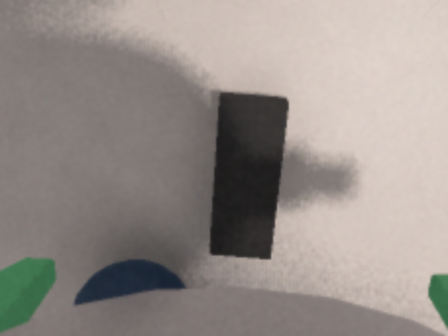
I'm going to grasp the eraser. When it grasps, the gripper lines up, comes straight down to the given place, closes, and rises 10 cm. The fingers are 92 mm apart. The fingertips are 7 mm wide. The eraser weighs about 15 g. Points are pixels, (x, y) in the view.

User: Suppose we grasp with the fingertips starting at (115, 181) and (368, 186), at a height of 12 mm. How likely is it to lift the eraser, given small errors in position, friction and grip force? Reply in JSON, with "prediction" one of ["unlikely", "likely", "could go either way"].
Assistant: {"prediction": "could go either way"}
